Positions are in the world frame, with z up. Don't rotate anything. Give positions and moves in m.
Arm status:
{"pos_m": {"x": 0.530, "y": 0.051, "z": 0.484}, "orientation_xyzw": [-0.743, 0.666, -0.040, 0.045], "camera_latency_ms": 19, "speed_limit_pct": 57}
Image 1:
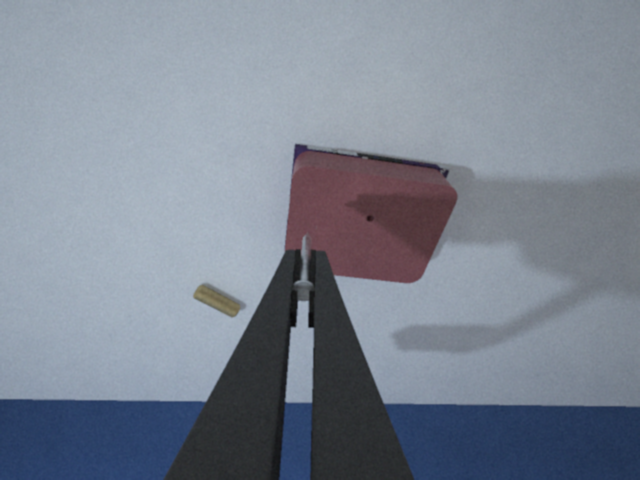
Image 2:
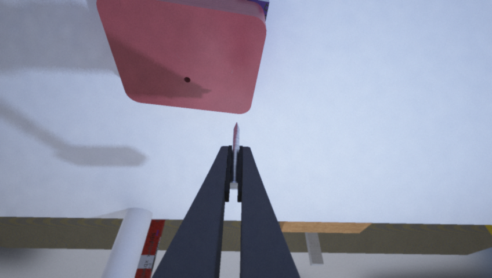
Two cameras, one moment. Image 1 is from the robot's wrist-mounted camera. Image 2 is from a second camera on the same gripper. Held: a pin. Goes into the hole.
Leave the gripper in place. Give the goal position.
{"x": 0.530, "y": 0.051, "z": 0.484}
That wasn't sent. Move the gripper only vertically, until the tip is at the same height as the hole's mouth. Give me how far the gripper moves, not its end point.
{"x": 0.000, "y": 0.000, "z": -0.037}
